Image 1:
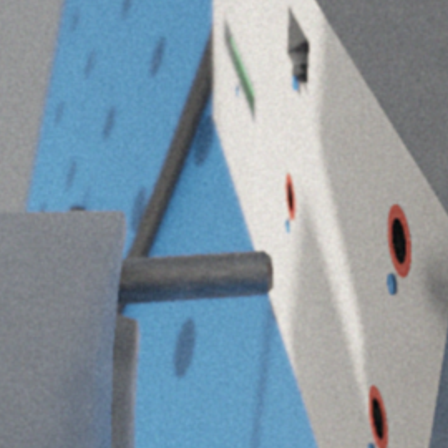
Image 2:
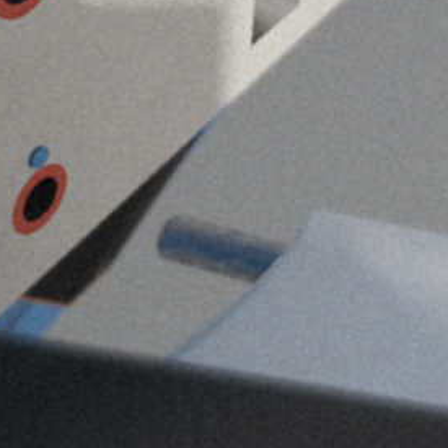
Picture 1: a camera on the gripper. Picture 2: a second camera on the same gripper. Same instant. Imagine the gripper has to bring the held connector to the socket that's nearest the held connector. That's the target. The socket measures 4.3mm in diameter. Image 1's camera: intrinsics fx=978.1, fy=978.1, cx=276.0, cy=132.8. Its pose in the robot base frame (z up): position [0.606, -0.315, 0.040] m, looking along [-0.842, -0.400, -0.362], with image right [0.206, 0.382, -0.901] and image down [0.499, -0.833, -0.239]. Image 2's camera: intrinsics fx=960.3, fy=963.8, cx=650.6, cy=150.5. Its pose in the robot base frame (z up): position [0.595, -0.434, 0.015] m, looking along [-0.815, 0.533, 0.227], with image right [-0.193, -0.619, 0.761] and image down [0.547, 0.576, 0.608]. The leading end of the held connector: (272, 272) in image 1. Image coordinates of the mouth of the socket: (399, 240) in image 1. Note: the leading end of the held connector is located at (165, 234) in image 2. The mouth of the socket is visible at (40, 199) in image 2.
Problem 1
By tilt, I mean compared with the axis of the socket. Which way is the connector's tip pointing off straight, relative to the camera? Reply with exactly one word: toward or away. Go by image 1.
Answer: toward
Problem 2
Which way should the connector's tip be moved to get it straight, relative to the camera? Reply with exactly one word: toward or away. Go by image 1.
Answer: away
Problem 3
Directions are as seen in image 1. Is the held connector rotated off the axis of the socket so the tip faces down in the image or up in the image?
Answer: down
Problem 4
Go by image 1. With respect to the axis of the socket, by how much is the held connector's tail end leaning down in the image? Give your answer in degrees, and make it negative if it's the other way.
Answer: -2
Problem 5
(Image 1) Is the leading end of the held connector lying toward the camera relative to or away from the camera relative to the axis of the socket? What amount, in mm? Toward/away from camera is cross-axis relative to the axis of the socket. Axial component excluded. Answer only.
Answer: away, 0.9 mm
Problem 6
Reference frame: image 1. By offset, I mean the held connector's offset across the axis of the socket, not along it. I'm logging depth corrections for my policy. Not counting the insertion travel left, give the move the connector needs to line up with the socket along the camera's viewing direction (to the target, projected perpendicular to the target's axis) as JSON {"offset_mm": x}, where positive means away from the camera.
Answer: {"offset_mm": -0.9}
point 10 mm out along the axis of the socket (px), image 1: (291, 251)
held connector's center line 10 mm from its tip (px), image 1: (158, 279)
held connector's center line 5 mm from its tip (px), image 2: (222, 250)
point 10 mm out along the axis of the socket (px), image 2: (148, 240)
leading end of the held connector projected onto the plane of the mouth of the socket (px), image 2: (36, 185)
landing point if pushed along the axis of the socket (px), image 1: (398, 258)
